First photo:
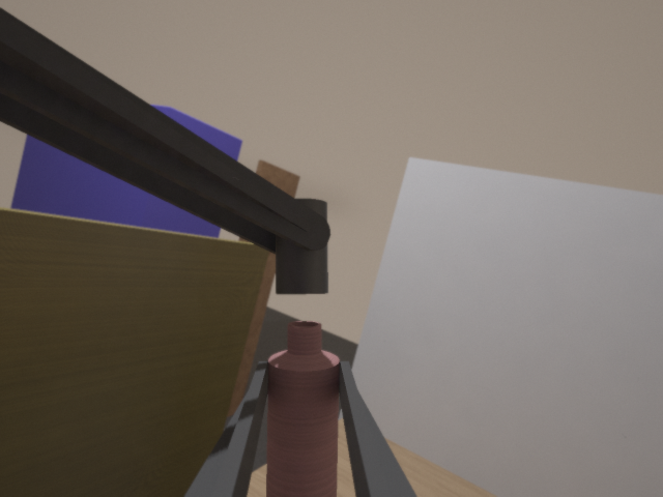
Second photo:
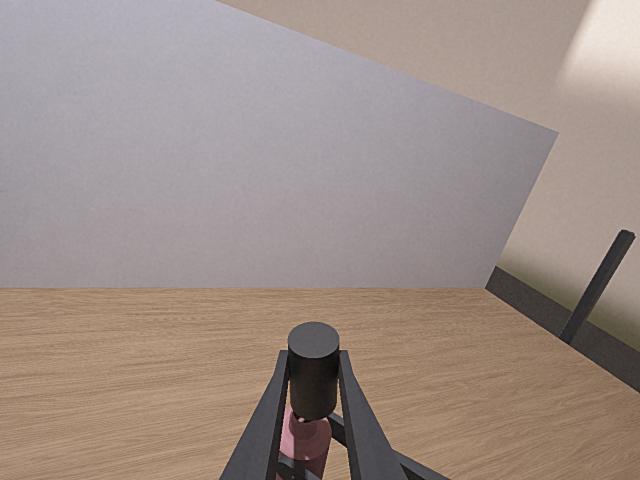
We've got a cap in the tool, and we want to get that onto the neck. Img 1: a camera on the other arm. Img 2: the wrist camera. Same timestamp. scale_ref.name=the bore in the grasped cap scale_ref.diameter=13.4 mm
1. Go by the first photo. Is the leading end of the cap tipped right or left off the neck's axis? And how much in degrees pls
right, 1°
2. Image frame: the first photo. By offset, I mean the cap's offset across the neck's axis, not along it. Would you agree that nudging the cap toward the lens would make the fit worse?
Yes
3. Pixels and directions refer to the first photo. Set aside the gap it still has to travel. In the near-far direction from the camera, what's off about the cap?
It's too near the camera.
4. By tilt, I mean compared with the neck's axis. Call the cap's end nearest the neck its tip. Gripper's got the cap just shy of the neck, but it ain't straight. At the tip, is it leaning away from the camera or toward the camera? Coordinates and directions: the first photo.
Toward
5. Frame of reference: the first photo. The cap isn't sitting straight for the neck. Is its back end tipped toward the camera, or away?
Away
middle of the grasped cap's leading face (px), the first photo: [302, 293]
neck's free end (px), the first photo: [304, 323]
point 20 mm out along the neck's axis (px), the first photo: [305, 266]
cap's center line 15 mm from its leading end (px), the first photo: [301, 249]
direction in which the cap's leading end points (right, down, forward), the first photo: [0.01, 1.00, -0.09]
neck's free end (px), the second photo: [305, 411]
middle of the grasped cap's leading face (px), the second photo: [313, 400]
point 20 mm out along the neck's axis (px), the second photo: [310, 378]
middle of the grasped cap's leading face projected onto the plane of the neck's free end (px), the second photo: [310, 418]
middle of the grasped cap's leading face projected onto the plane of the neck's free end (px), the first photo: [301, 325]
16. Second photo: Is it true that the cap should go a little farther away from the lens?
Yes
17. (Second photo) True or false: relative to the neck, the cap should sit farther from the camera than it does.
True
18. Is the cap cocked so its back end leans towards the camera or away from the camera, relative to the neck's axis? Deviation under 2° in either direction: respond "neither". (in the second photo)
neither
